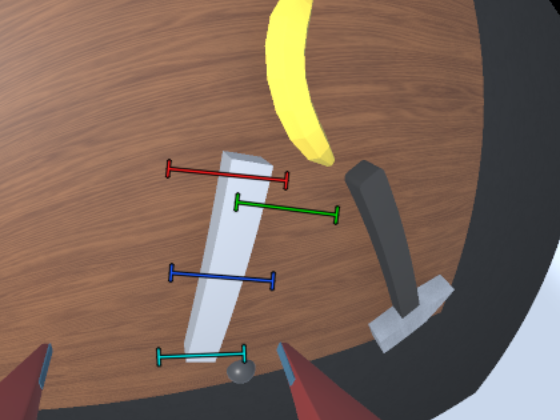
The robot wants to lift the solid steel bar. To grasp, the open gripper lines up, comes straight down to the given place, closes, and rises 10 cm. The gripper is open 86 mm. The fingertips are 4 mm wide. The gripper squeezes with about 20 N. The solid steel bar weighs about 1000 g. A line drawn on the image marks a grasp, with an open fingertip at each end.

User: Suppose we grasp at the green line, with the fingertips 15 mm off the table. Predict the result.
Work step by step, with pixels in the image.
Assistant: Open fingertips: [236, 202] and [336, 215]
Way in: a finger hits the solid steel bar at [238, 209].
Answer: A finger hits the solid steel bar on the way in.
